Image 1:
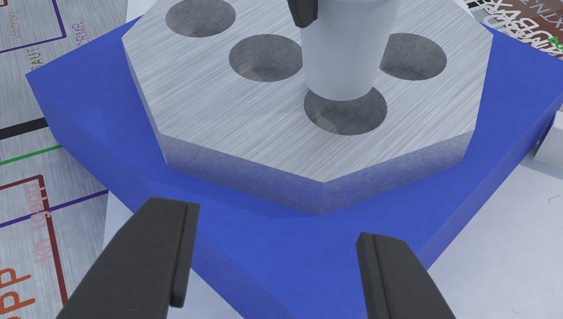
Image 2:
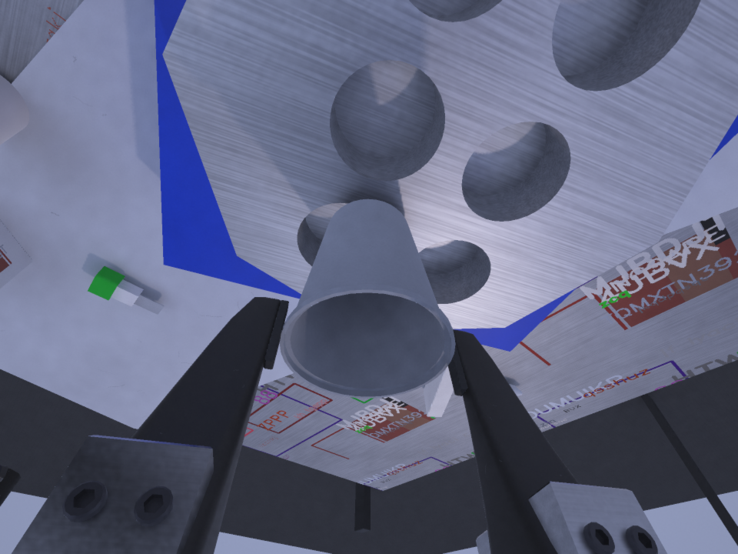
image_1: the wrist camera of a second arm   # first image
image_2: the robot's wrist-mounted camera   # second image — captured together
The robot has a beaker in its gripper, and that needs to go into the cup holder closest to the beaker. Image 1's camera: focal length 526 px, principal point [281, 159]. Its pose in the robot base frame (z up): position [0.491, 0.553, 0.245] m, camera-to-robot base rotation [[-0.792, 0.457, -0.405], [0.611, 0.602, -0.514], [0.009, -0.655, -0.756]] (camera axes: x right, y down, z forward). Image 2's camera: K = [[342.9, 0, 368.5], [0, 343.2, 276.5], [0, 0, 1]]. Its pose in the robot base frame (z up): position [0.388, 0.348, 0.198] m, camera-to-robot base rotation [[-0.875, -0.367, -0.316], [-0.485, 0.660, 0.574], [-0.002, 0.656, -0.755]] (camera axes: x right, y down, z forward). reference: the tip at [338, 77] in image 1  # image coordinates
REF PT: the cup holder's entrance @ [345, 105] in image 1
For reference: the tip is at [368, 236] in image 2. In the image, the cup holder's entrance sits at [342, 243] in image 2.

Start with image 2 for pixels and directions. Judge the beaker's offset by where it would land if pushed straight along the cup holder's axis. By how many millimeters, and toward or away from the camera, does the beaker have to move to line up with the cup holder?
8.5 mm away from the camera.
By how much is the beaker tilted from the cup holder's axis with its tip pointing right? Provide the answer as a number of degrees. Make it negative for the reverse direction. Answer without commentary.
0.0
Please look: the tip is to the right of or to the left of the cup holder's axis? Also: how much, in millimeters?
10.6 mm right
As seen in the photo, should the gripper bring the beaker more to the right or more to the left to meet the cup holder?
It should bring it more to the left.
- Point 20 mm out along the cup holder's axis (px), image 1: [349, 71]
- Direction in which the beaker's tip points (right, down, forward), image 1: [-0.01, 0.65, 0.76]
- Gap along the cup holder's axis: 5.8 mm
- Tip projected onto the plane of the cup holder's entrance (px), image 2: [368, 228]
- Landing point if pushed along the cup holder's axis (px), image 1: [337, 86]
